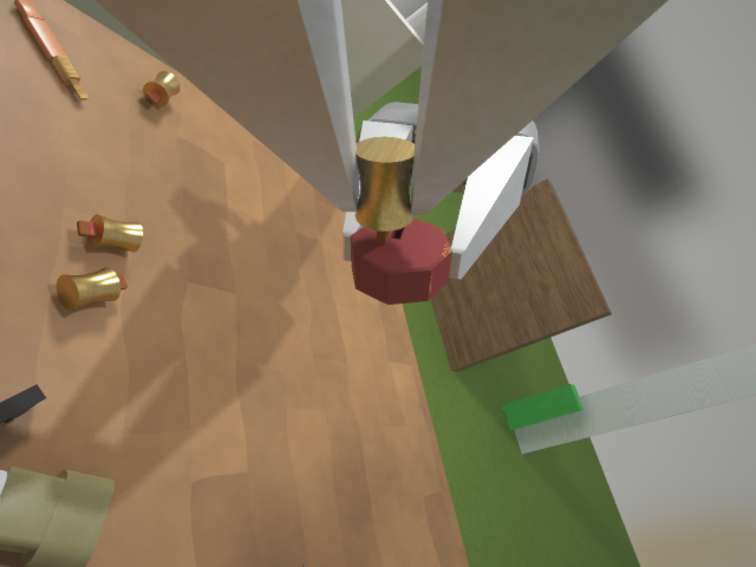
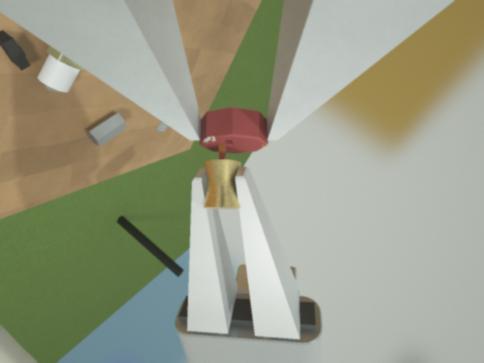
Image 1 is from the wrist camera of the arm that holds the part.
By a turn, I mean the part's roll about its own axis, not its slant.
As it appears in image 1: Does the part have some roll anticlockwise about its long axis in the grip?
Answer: no
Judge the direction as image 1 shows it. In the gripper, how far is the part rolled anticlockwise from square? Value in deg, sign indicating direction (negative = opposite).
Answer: -11
